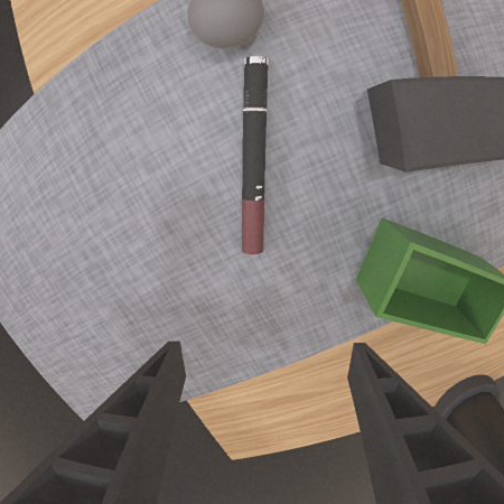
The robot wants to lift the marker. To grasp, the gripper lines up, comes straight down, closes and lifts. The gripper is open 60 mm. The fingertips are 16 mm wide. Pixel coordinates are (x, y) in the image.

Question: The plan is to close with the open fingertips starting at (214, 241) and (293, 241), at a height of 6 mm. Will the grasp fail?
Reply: No
